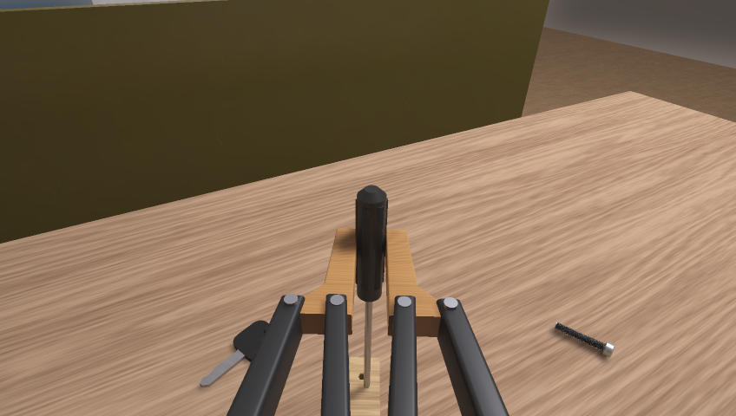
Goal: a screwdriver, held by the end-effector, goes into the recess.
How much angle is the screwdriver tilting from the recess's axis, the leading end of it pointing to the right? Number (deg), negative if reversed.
0
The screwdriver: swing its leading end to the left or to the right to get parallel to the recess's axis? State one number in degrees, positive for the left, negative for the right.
0
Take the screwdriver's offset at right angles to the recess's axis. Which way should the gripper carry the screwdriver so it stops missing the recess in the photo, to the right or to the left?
It should carry it to the left.
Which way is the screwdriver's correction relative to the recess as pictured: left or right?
Left
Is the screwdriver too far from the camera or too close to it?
Too close to the camera, by 5.9 mm.
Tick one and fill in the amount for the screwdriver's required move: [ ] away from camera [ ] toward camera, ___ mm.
Away from camera, 5.9 mm
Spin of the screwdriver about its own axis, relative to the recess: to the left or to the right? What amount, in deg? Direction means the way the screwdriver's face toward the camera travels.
Can't tell exactly from this view: somewhere between 36° left and 6° right. I'd look again from closer, or from another side.
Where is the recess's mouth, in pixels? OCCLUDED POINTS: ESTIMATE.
x=362, y=376
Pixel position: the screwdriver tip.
x=366, y=385
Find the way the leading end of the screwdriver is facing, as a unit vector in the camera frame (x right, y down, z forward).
[-0.02, 0.83, 0.56]
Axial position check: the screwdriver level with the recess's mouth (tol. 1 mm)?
Yes
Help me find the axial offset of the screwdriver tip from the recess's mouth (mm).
0.1 mm
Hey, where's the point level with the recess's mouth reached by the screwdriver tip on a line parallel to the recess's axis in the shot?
x=366, y=386
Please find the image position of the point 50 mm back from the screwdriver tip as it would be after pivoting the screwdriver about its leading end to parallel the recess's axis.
x=368, y=326
